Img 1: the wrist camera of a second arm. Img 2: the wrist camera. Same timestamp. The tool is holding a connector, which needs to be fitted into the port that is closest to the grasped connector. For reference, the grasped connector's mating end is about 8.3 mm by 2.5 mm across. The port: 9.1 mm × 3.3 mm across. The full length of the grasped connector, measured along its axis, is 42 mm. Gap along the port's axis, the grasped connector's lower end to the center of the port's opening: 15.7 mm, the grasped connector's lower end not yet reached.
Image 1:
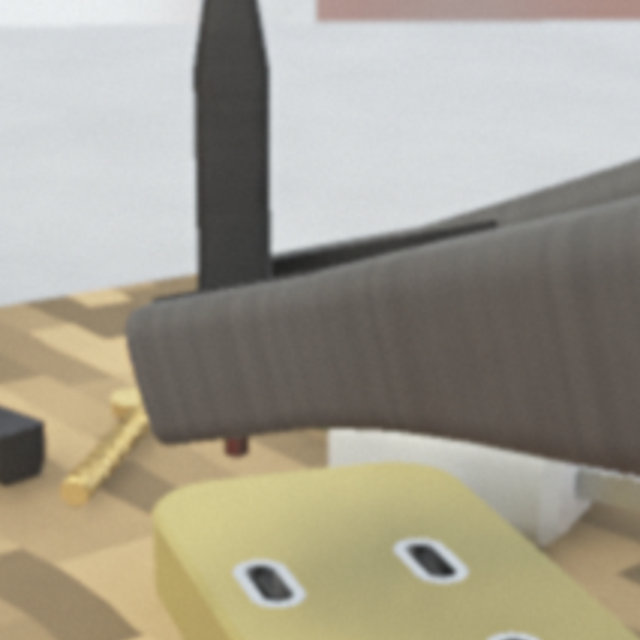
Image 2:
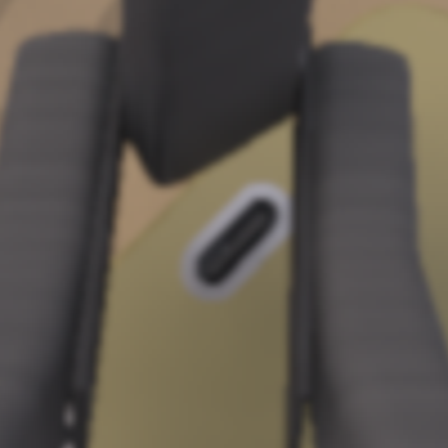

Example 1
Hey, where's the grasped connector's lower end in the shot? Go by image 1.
(236, 443)
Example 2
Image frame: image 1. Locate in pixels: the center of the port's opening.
(268, 583)
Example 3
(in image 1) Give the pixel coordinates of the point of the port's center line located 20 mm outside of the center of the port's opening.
(267, 396)
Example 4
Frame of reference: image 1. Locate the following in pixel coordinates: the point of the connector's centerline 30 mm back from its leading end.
(232, 127)
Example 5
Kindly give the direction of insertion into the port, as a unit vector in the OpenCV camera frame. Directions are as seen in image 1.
[-0.03, 0.92, 0.39]
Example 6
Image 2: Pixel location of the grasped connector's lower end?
(208, 152)
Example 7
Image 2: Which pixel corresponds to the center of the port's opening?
(237, 241)
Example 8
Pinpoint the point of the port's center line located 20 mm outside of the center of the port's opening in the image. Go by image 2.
(247, 156)
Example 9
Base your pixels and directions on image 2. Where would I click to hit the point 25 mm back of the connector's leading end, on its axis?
(218, 19)
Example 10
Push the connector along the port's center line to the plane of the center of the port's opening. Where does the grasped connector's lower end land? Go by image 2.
(204, 218)
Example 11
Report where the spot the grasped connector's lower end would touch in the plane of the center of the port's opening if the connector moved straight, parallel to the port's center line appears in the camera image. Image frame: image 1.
(238, 590)
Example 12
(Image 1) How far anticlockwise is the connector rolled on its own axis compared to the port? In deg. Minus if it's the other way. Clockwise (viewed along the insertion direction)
-16
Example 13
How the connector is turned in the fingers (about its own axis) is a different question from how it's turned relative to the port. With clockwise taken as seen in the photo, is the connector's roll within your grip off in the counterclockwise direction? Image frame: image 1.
Yes
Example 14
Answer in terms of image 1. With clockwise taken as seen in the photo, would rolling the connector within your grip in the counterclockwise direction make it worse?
Yes
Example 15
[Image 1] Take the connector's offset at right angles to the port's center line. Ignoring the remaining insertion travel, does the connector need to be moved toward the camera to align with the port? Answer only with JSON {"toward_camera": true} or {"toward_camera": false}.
{"toward_camera": false}
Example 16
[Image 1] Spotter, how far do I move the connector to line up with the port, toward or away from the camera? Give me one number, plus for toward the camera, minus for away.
-1.7 mm
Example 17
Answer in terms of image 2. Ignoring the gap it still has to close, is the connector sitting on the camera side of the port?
No
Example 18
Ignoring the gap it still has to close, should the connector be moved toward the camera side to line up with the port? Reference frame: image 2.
Yes
